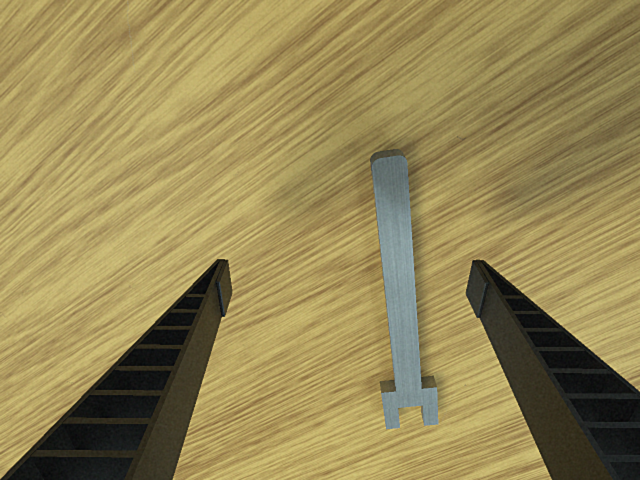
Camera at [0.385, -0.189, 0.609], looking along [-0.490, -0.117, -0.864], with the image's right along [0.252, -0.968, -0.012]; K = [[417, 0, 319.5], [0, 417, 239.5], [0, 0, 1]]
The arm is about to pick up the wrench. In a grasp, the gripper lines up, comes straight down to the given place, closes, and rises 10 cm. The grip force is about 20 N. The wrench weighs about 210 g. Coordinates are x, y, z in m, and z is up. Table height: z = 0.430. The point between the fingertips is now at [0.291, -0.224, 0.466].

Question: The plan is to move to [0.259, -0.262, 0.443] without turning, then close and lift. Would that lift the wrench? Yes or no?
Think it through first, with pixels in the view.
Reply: Open fingertips: [303, 314] and [496, 314]
Their height above the table: 0.013 m
Way in: clear.
Between the pads: nothing. They close 0.004 m short of it.
Answer: No

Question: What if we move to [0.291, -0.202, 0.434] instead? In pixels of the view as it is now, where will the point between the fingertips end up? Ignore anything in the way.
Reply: [302, 227]

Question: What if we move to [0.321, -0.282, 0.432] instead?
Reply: [482, 209]

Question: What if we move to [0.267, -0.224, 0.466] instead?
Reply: [334, 318]

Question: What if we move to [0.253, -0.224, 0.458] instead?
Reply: [325, 328]

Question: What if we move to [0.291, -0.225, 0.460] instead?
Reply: [349, 267]

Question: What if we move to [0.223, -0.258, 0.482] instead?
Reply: [378, 424]
